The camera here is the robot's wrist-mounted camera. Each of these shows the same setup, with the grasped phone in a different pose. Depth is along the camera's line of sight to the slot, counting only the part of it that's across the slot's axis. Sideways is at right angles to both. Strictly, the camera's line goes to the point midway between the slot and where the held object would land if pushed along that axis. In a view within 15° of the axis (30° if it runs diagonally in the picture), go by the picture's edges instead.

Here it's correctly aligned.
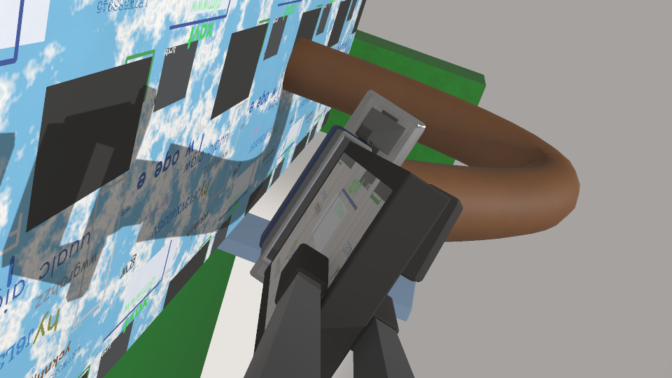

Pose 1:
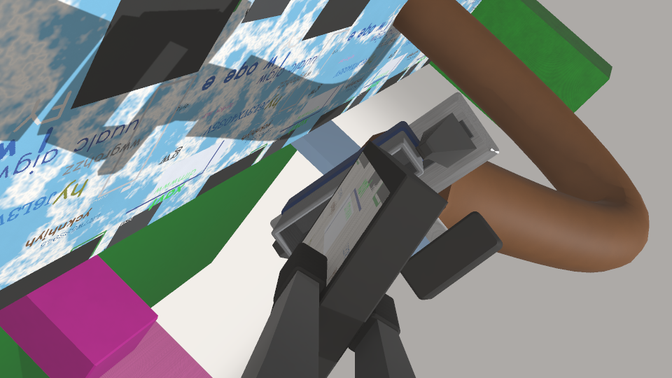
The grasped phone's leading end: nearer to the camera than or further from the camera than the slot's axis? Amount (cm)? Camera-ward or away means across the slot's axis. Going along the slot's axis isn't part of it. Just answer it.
0.27 cm further
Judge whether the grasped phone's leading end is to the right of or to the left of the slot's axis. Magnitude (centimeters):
0.24 cm left
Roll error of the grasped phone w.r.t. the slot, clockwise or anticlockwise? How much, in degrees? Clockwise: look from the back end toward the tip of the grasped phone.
20 degrees anticlockwise
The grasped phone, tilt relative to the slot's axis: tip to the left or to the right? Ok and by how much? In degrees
4 degrees left
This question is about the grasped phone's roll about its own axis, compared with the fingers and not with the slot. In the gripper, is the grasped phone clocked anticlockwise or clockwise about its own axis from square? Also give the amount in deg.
0 degrees
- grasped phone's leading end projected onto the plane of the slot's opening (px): (338,207)
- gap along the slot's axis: 0.70 cm

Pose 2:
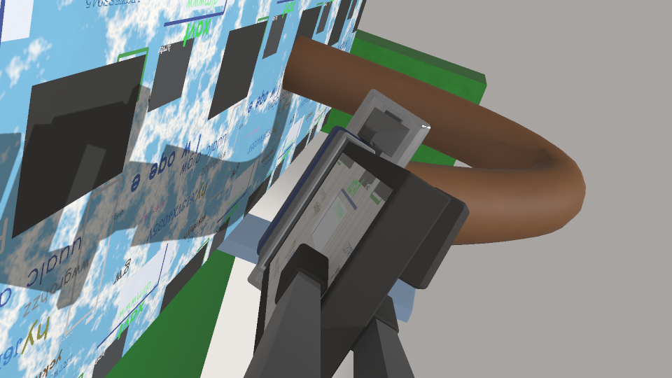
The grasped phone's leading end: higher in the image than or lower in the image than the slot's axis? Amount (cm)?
0.00 cm
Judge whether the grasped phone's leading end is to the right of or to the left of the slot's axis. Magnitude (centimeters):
0.00 cm
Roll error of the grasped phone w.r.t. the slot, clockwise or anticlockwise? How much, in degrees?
0 degrees
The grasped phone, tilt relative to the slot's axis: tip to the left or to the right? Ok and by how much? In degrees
0 degrees
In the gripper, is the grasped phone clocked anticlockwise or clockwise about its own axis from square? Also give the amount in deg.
0 degrees
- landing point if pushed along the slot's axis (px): (315,210)
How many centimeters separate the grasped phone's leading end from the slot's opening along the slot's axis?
Hard to tell from nearly end-on: roughly 0.00 to 1.40 cm. A look from the side would settle it.

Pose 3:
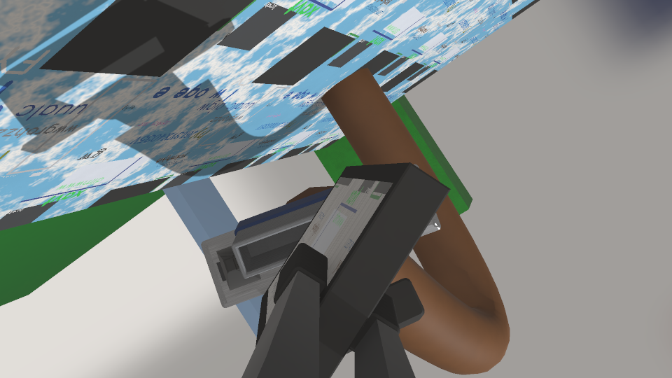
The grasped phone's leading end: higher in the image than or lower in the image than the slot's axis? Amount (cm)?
0.02 cm lower
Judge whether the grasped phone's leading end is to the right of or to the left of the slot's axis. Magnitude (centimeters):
0.00 cm
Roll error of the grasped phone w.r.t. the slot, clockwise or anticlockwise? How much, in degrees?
37 degrees anticlockwise
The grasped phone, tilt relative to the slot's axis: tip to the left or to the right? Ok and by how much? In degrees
1 degree left
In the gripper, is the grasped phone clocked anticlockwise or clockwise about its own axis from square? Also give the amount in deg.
0 degrees
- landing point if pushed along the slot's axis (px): (314,234)
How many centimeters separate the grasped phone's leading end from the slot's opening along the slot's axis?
Hard to tell from nearly end-on: roughly 0.00 to 1.40 cm. A look from the side would settle it.

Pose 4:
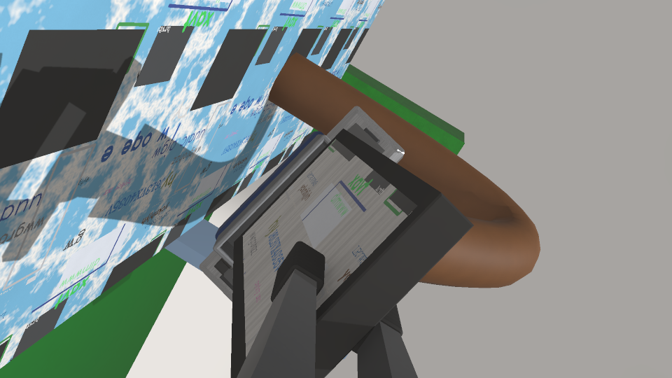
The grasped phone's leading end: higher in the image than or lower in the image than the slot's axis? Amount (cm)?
0.61 cm higher
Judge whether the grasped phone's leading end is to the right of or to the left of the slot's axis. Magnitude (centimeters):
0.65 cm right
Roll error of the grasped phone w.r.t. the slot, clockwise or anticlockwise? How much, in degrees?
1 degree anticlockwise
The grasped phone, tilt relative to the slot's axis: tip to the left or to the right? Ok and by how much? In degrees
2 degrees left
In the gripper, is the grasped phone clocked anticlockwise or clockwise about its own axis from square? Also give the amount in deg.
11 degrees clockwise
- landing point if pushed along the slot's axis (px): (295,189)
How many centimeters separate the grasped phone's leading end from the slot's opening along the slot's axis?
Hard to tell from nearly end-on: roughly 0.00 to 2.30 cm. A look from the side would settle it.

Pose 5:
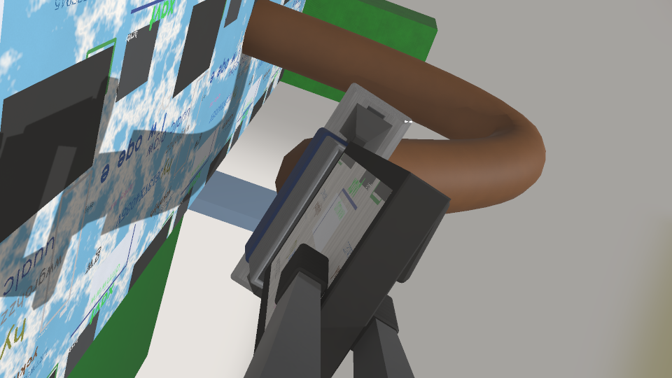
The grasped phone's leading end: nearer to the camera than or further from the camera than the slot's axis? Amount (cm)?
0.40 cm nearer
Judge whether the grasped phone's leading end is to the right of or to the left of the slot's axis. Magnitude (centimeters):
0.54 cm right
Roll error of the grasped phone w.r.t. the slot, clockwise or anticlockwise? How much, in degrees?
1 degree clockwise
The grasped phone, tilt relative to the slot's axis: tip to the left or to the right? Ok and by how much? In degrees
2 degrees right
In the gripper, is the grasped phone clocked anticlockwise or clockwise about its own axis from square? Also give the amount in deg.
0 degrees
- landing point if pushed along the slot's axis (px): (316,209)
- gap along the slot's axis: 0.59 cm

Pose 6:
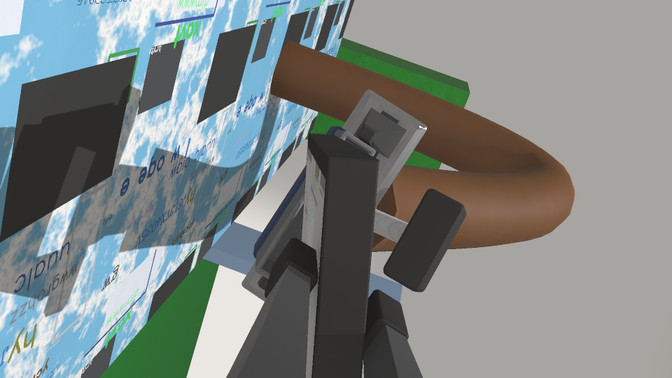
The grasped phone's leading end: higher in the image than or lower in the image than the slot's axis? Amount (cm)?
0.01 cm lower
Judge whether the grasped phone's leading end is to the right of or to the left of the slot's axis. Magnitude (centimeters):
0.01 cm right
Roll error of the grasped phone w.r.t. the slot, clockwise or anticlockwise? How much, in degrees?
29 degrees anticlockwise
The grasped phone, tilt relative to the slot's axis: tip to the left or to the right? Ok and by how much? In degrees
2 degrees right
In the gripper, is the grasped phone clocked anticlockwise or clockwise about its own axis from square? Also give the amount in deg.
29 degrees anticlockwise
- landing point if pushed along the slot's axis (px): (315,211)
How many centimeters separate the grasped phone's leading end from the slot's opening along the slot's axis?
Hard to tell from nearly end-on: roughly 0.00 to 0.80 cm. A look from the side would settle it.

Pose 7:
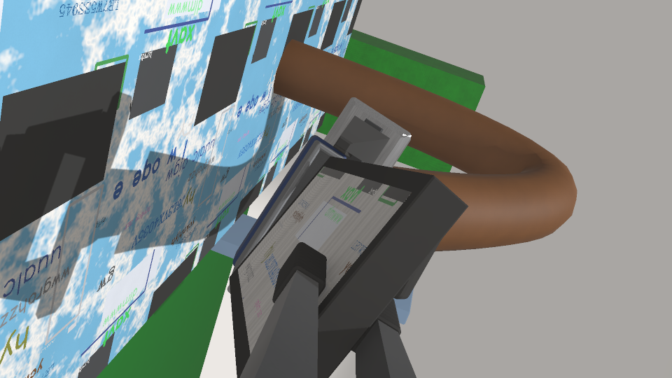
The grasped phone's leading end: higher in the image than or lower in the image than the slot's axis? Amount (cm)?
0.02 cm higher
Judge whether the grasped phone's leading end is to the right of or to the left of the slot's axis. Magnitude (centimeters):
0.02 cm right
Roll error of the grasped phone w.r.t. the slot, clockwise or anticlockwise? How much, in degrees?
8 degrees clockwise
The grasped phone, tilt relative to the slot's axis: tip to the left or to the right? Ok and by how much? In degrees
6 degrees left
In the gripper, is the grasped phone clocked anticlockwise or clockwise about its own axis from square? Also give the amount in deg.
7 degrees clockwise
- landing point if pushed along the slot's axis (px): (289,221)
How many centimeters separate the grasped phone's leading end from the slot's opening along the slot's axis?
Hard to tell from nearly end-on: roughly 0.00 to 1.20 cm. A look from the side would settle it.
